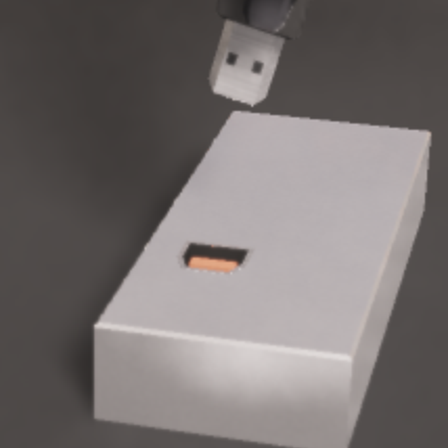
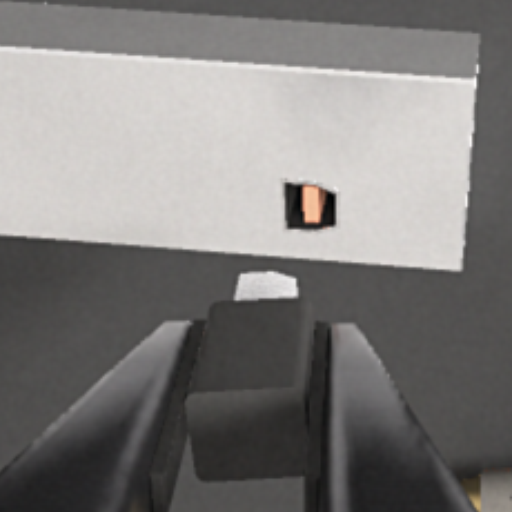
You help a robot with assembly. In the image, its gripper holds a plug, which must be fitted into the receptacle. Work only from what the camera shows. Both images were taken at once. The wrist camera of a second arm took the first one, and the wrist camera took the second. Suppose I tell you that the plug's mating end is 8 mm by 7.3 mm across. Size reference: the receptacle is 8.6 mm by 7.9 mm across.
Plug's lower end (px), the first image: [237, 87]
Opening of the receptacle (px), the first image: [213, 257]
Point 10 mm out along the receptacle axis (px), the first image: [215, 191]
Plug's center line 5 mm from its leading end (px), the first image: [247, 55]
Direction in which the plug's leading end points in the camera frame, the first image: [-0.25, 0.75, 0.62]
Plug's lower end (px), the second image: [270, 298]
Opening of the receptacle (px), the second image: [310, 207]
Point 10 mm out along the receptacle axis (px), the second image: [299, 247]
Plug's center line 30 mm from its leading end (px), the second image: [253, 408]
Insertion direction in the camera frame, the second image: [0.09, -0.65, 0.76]
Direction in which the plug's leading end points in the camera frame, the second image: [-0.04, -0.42, 0.91]
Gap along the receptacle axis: 24.8 mm
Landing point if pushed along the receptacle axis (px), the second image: [300, 194]
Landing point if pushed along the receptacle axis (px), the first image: [231, 255]
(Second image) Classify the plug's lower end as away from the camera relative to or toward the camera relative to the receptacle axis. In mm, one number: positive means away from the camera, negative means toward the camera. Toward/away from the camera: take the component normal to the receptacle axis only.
-1.8
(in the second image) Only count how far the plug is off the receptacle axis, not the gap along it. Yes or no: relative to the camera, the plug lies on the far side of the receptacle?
No
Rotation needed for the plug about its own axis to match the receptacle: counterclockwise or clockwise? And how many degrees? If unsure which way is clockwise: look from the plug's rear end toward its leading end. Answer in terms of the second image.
Clockwise, 5°
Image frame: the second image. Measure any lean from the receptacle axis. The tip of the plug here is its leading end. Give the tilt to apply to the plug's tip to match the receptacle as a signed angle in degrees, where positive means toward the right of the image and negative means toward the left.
+3°
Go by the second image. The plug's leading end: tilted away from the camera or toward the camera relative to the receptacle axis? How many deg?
Away, 17°
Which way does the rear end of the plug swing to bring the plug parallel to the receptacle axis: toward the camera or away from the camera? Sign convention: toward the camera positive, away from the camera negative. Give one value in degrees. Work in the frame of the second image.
-17
